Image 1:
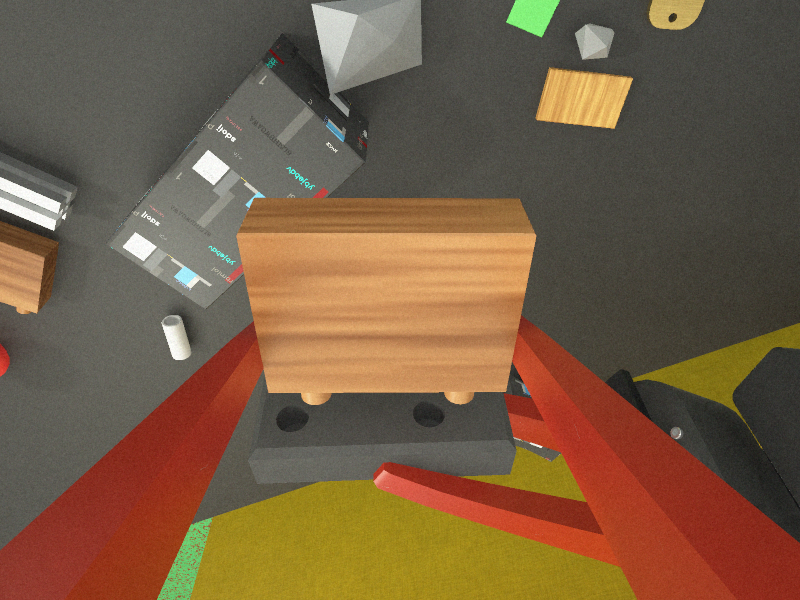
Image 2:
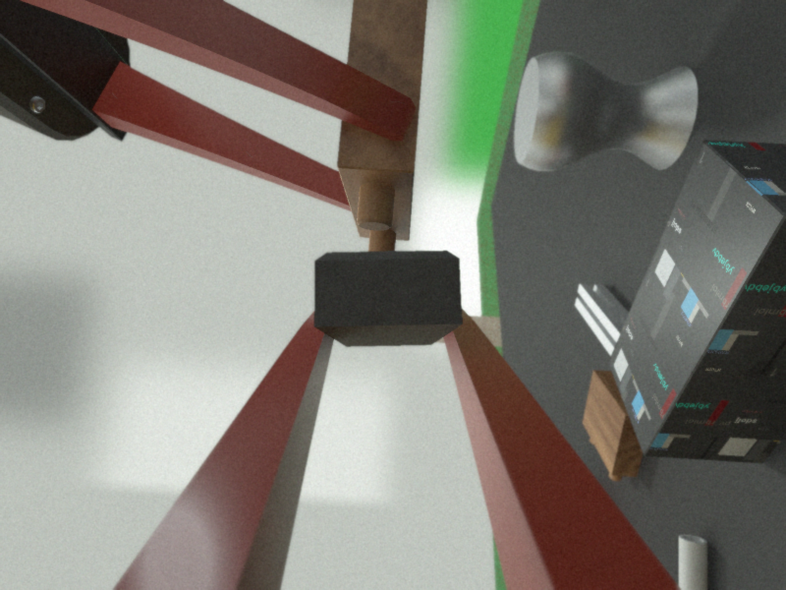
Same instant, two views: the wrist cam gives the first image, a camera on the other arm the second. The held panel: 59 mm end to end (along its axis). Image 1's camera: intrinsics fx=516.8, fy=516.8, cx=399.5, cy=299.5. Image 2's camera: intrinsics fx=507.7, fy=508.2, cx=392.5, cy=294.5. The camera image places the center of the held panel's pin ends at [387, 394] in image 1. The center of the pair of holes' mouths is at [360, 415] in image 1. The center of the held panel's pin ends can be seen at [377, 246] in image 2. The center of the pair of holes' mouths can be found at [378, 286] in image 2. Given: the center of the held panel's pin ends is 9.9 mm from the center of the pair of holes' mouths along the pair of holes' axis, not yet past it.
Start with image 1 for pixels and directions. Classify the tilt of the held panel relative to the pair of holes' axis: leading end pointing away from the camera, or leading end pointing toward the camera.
toward

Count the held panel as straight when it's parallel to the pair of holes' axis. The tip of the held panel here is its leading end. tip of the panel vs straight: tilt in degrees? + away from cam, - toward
-6°

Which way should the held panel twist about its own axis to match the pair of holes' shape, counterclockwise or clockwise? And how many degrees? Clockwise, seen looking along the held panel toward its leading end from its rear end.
counterclockwise, 1 deg

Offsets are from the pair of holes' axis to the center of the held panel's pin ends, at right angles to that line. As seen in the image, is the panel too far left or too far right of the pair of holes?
Too far right
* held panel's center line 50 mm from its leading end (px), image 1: [387, 247]
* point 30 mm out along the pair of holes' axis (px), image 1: [354, 349]
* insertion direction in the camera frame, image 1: [0.00, 0.74, 0.68]
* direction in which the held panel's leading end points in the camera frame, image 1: [-0.01, 0.80, 0.60]
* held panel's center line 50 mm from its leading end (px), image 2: [392, 81]
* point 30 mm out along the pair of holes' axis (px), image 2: [377, 188]
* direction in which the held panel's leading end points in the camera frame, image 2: [-0.08, 0.99, -0.14]
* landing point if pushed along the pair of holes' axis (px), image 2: [378, 280]
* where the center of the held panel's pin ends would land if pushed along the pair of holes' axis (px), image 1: [388, 414]
